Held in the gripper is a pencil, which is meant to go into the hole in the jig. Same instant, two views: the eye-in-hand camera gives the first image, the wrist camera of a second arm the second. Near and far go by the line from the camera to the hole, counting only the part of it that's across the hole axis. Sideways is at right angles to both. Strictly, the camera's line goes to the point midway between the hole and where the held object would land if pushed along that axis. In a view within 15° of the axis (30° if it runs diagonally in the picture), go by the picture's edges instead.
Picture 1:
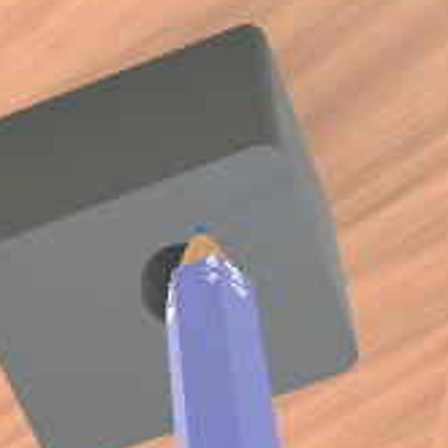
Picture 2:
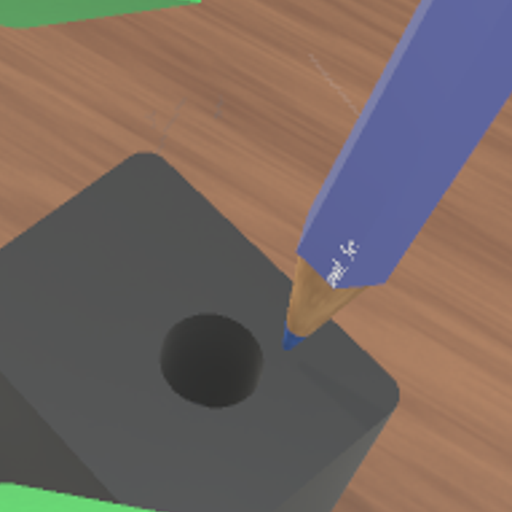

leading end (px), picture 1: [200, 230]
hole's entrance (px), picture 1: [186, 285]
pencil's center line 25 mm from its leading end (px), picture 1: [210, 314]
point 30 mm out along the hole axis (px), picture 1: [195, 415]
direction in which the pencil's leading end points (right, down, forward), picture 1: [-0.01, -0.54, 0.84]
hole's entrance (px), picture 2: [211, 360]
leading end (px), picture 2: [286, 346]
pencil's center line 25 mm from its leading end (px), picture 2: [364, 217]
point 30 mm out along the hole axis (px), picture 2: [261, 208]
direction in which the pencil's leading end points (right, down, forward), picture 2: [-0.09, 0.49, 0.87]
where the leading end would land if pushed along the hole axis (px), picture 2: [284, 351]
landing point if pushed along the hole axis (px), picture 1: [199, 225]

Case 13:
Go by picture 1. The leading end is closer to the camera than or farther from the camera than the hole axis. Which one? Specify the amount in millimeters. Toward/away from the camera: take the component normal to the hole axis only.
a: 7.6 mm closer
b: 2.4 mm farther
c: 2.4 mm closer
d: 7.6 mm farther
a

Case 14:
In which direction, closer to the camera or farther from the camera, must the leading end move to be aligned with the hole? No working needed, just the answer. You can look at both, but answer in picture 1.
farther

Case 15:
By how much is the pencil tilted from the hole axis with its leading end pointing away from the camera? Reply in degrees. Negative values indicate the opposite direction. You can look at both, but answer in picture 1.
5

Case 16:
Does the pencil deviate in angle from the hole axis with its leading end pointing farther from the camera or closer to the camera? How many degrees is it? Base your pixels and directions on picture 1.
5° farther

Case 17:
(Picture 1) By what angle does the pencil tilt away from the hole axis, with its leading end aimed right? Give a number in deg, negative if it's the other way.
-1

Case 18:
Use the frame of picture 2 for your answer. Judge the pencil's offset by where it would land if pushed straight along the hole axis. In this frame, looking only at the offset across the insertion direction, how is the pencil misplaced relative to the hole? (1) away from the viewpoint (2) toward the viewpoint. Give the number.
1

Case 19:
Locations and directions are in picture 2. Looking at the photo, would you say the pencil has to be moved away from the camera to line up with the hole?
No
